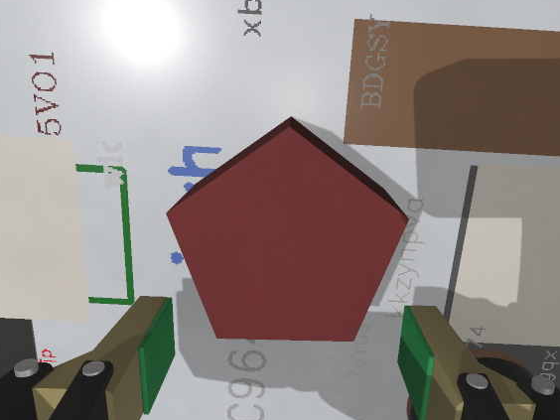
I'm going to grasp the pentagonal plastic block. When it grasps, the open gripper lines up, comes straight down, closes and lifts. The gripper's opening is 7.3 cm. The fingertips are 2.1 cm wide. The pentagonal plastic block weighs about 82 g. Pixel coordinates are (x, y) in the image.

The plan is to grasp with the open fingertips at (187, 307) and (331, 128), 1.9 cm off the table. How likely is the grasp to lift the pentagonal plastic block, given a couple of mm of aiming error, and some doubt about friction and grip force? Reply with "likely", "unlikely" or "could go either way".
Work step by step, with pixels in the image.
Way in: clear.
The fingers overlap it by 1.4 cm from their tips.
Width at the pads: 6.1 cm
Once gripped, the pads press on it about 20° from head-on.
Weight: about 82 g
Center of mass: (288, 232), 1.0 cm horizontally from the middle of where it's gripped
The pads can hold that.
Answer: likely
